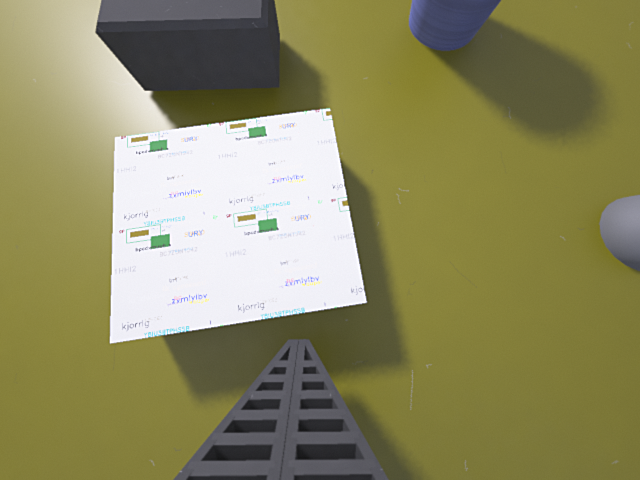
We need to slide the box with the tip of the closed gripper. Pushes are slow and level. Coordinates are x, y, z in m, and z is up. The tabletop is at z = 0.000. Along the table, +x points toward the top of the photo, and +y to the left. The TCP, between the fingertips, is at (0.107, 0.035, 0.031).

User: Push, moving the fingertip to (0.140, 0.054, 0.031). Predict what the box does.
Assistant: It slides along with almost no turn.

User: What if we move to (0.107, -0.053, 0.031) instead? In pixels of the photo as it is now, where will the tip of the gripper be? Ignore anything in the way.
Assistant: (499, 346)
